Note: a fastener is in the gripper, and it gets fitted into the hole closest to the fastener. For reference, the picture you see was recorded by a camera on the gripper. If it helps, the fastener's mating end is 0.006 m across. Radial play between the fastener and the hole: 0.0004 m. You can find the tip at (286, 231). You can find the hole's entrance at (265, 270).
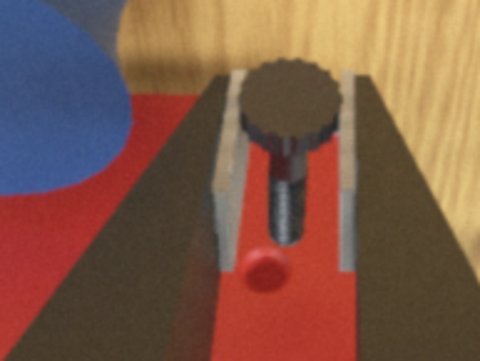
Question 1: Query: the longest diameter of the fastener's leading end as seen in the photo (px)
36 px
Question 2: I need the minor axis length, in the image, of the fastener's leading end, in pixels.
31 px
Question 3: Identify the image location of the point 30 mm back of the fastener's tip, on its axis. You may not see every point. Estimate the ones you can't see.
(289, 110)
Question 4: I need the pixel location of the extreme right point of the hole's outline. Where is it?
(285, 268)
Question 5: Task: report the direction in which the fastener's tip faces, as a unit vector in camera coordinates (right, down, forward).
[-0.06, 0.63, 0.77]
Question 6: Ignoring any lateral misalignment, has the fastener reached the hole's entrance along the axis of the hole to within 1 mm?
No
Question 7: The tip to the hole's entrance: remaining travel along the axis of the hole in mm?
11.4 mm
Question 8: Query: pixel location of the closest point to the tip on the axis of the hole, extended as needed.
(261, 232)
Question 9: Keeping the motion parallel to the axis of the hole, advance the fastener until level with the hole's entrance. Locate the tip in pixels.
(288, 269)
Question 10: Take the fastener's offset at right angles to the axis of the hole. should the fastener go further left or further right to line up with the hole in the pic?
further left
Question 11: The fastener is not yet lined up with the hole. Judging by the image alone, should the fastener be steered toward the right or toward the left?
Toward the left
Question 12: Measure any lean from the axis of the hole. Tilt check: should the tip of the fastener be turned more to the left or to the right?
right
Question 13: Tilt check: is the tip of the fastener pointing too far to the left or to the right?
left
